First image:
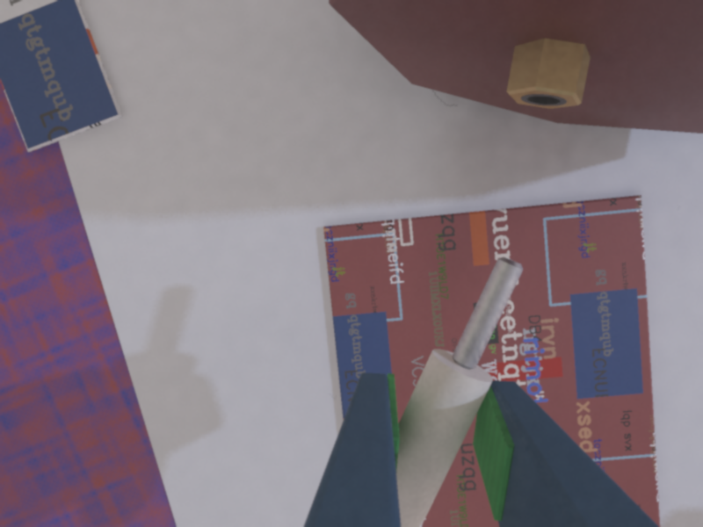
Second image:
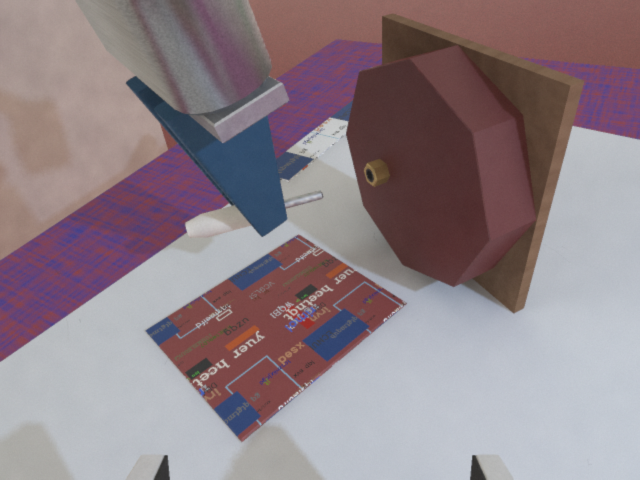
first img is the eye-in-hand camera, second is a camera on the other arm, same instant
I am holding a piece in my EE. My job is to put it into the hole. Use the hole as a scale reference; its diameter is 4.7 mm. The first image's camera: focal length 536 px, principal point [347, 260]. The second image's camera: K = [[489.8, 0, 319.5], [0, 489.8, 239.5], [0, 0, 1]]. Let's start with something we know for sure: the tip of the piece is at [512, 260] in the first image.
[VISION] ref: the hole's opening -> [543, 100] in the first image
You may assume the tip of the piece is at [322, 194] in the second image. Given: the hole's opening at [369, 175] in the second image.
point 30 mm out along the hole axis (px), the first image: [506, 300]
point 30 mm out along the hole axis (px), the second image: [309, 197]
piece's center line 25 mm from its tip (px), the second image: [265, 209]
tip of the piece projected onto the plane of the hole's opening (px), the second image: [369, 176]
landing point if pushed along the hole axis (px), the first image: [542, 100]
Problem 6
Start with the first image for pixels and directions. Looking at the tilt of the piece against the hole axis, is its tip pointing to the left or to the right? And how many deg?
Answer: right, 14°
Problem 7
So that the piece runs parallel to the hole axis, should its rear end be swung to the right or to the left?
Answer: right
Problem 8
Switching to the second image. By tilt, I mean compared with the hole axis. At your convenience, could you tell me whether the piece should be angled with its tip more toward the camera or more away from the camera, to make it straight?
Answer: Away
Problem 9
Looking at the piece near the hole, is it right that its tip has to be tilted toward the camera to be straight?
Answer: No
